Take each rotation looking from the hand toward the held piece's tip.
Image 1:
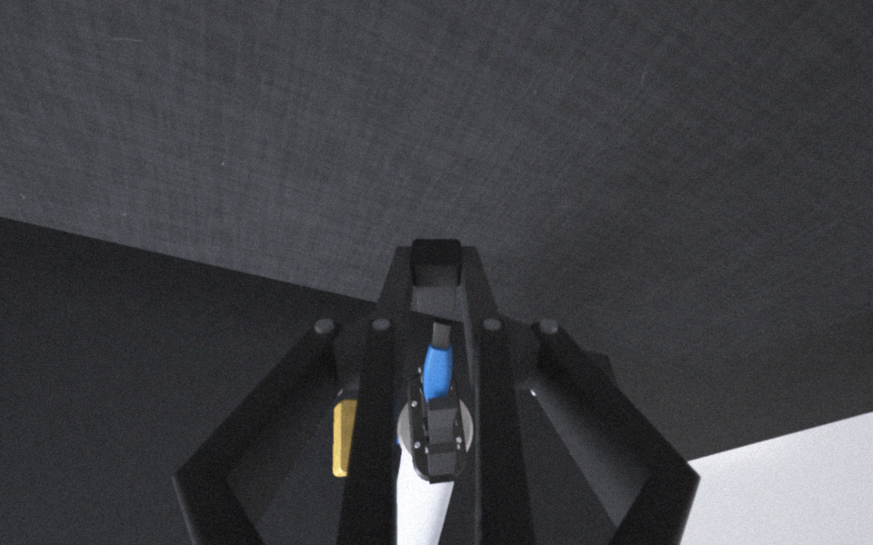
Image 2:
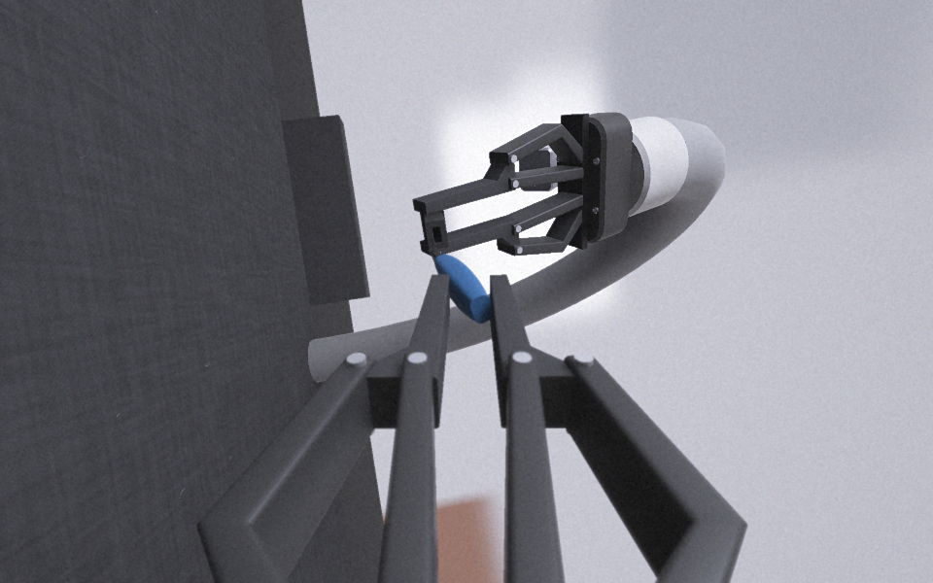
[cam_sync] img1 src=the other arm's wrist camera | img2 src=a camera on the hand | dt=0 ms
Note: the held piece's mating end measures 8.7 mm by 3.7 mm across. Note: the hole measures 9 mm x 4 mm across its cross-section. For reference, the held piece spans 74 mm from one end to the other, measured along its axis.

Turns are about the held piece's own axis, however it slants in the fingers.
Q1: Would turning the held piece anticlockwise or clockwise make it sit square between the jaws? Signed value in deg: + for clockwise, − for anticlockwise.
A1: 19
